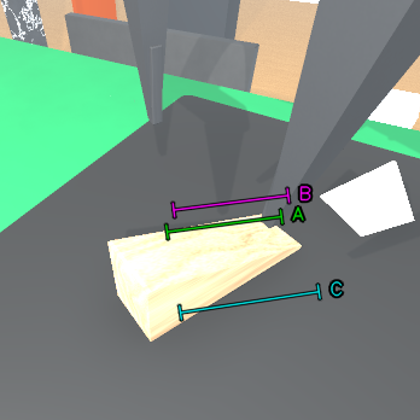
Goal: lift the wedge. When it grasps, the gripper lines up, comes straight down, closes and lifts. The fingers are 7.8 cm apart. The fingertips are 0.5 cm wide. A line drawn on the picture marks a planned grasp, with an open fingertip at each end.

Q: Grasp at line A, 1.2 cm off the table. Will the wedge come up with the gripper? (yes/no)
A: no
